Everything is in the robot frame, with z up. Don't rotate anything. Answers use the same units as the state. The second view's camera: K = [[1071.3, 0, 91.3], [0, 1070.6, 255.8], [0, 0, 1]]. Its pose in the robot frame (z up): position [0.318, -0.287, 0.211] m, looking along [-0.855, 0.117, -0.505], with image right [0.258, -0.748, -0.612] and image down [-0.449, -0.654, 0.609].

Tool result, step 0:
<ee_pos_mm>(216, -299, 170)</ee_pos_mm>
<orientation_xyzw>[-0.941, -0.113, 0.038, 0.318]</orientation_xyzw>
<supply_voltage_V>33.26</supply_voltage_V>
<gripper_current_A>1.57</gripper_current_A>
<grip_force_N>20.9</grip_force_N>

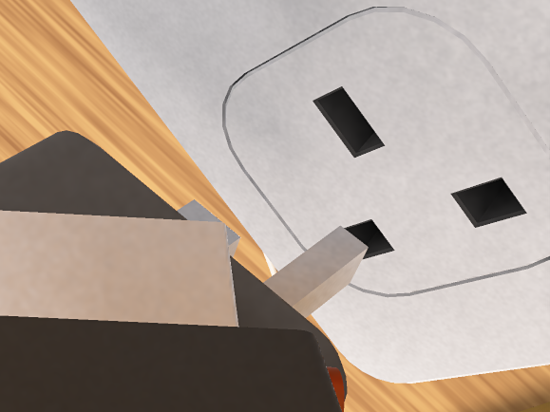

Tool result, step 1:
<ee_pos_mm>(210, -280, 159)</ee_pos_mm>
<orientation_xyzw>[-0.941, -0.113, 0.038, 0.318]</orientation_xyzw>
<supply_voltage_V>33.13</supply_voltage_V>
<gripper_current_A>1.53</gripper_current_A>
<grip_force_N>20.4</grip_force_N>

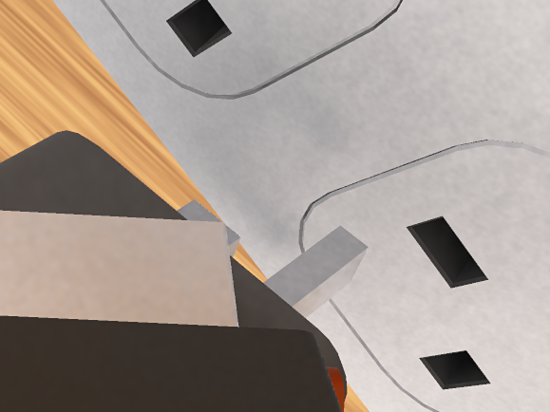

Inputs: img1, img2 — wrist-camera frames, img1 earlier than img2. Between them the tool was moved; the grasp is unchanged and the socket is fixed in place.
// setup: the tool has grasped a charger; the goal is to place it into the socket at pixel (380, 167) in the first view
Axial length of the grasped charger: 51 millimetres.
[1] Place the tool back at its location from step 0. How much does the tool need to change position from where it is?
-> (6, -19, 11)
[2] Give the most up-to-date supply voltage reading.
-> 33.13 V
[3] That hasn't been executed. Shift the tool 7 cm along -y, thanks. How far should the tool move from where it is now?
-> (0, -70, 0)
